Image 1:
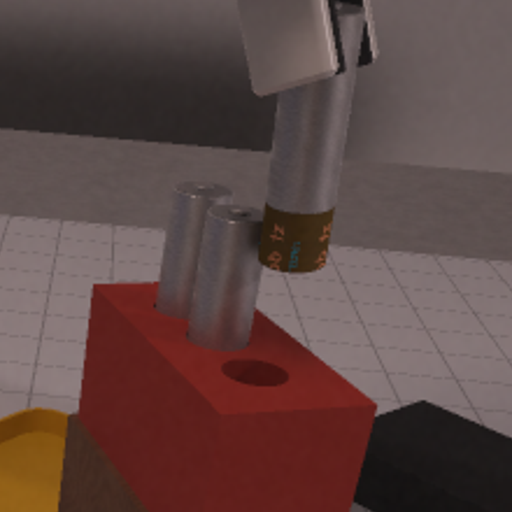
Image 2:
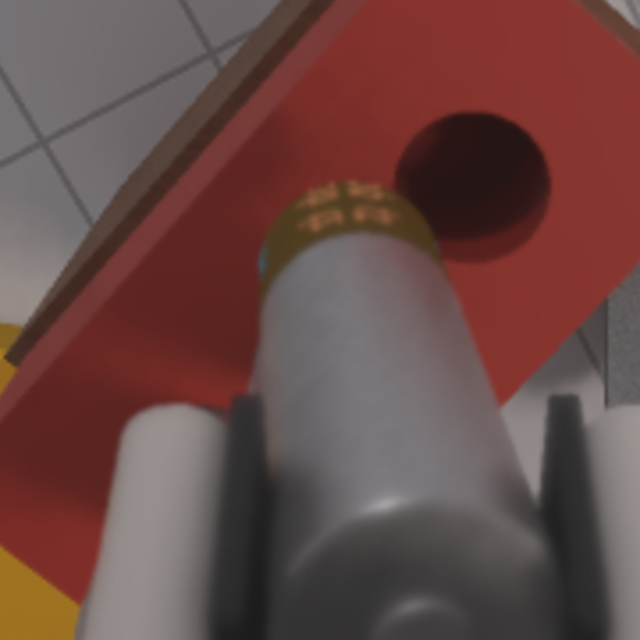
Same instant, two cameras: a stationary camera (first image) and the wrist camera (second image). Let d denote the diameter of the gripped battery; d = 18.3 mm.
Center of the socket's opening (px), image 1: (254, 372)
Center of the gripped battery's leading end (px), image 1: (291, 261)
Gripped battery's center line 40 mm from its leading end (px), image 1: (312, 113)
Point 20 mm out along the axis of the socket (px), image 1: (268, 304)
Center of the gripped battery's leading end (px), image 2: (348, 266)
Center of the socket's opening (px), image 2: (472, 188)
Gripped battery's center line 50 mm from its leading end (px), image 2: (397, 511)
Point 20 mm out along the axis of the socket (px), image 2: (482, 236)
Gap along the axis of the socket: 28.4 mm
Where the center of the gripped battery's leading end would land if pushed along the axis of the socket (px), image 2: (354, 193)
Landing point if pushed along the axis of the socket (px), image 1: (271, 357)
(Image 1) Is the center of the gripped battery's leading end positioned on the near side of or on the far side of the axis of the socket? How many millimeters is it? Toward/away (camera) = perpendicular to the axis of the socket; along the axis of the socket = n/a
Far side, 13.7 mm
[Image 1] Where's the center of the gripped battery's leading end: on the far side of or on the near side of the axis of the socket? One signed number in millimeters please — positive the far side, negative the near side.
13.7
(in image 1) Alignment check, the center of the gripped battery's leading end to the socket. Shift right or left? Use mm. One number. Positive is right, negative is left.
-3.8
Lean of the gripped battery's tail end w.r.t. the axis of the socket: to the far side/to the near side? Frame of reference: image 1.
Near side
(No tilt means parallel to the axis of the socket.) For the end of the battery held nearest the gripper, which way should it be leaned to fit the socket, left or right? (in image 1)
right
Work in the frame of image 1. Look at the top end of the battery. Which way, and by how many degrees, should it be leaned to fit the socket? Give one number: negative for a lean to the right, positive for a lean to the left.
-3°
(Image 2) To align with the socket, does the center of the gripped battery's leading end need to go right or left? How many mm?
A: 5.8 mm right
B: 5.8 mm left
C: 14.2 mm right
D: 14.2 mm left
C
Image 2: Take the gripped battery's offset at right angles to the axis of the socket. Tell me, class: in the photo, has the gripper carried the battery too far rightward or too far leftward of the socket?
It has carried it too far leftward.
